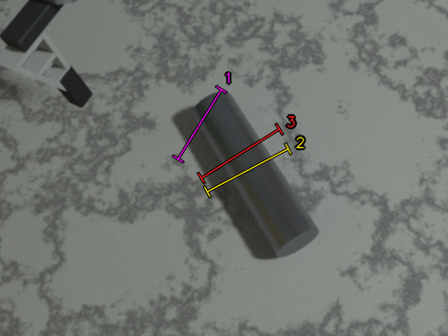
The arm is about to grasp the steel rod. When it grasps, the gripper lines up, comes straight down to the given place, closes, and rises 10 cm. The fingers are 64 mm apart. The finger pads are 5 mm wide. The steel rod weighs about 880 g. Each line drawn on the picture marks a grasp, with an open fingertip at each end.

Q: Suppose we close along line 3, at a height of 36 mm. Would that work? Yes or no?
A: No
